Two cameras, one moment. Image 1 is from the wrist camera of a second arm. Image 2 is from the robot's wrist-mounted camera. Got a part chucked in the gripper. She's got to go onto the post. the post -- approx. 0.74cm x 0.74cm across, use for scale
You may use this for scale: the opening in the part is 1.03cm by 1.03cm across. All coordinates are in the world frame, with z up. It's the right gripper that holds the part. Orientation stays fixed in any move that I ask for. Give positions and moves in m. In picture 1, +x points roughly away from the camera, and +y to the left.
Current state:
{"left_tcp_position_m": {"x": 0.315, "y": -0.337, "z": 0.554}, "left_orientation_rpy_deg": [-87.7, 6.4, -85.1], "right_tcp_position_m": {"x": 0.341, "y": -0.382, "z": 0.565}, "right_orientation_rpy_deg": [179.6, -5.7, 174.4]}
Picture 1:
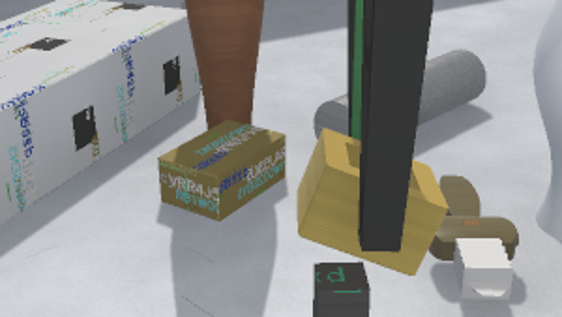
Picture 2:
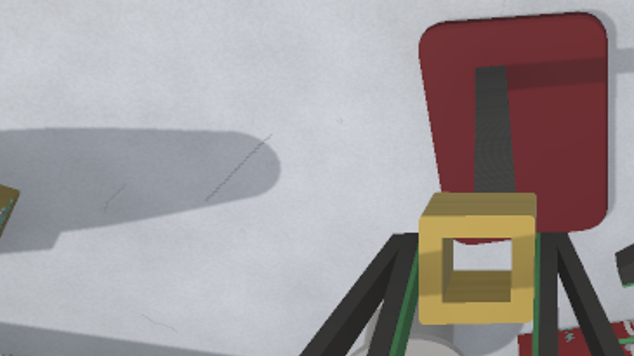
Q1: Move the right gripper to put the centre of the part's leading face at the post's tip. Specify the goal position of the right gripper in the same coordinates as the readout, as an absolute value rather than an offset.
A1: {"x": 0.339, "y": -0.380, "z": 0.559}
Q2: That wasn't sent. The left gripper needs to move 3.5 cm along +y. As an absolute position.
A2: {"x": 0.315, "y": -0.302, "z": 0.554}
